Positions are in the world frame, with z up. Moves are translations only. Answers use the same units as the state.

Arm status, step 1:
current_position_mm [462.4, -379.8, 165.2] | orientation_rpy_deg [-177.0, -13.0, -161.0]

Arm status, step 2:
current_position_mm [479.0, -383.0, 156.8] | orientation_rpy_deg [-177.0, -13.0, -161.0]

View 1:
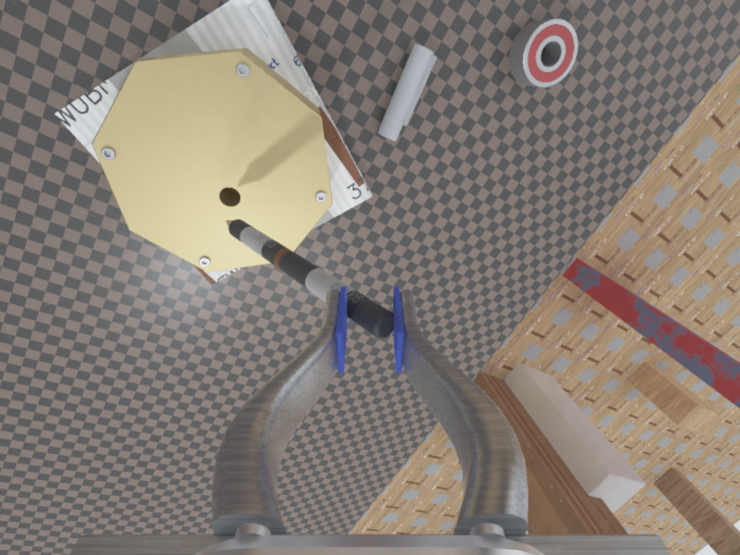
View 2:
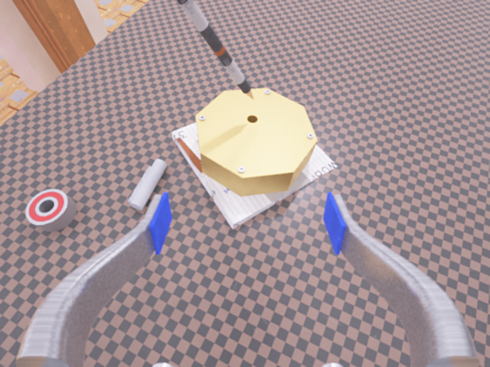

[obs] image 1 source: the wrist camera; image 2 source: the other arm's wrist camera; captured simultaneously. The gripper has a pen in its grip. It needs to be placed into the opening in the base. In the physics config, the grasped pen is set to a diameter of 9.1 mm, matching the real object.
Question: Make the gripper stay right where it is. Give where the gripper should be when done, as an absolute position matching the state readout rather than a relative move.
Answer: [479.0, -383.0, 156.8]
